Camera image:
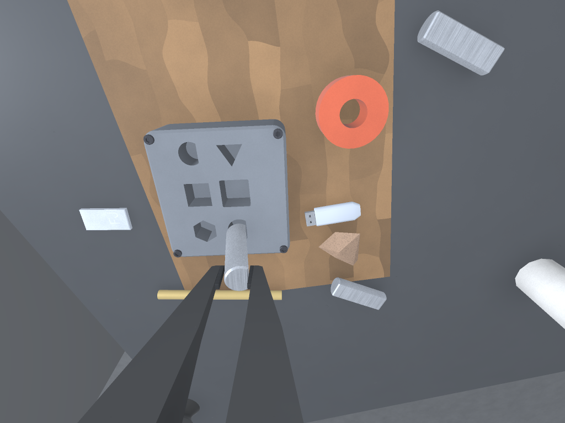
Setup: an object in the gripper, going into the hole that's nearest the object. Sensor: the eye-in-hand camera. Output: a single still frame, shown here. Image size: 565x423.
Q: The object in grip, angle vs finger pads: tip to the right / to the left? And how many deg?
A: 8.6° left
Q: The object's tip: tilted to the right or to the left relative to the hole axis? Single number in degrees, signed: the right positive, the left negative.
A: -8.3
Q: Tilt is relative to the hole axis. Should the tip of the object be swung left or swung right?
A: It should be swung right.
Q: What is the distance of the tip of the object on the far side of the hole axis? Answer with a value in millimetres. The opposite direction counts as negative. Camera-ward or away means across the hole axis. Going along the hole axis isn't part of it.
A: -0.9
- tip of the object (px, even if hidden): [238, 233]
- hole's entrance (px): [239, 229]
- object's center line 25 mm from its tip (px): [239, 251]
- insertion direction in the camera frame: [-0.01, -0.43, 0.90]
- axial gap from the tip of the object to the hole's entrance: 7.6 mm
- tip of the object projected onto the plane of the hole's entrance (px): [240, 229]
